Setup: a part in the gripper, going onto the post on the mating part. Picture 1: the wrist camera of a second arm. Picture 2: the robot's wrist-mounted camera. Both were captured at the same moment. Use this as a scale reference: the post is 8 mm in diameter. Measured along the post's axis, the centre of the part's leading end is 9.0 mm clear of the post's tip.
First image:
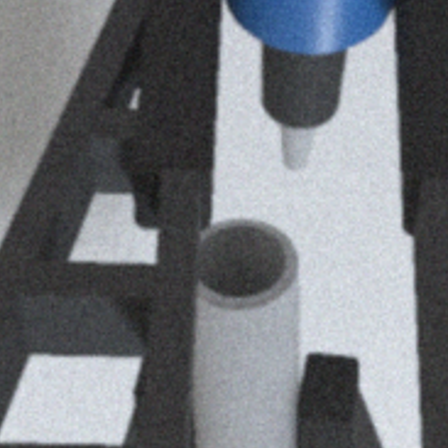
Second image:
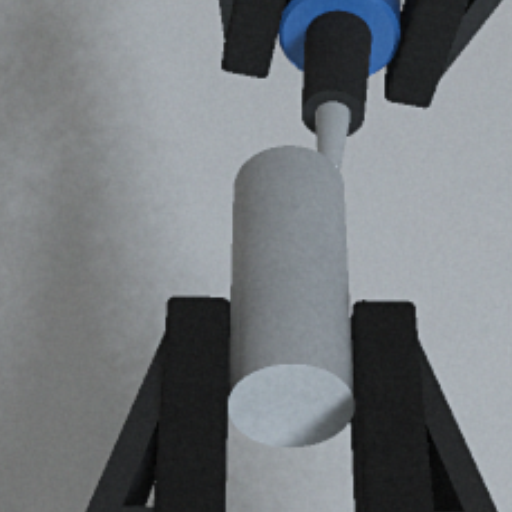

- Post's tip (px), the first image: (295, 160)
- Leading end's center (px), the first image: (240, 260)
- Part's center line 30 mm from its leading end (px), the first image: (248, 440)
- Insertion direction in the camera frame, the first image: [0.07, -0.68, -0.73]
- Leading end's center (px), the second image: (288, 187)
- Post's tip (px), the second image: (328, 171)
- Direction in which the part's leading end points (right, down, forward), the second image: [0.00, -0.76, 0.65]
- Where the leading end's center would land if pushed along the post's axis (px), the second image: (294, 127)
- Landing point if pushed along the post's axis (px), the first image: (242, 204)
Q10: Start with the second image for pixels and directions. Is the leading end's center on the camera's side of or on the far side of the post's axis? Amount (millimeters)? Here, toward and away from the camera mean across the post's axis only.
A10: Camera's side, 5.9 mm
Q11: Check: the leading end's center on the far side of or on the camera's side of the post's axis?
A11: Camera's side
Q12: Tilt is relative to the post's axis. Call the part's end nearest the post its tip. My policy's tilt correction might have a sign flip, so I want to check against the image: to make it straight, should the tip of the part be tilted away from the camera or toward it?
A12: The tip should be tilted toward the camera.
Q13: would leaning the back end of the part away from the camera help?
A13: yes
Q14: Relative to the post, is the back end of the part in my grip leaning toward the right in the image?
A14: Yes
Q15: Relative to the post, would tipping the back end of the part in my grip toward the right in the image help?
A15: No
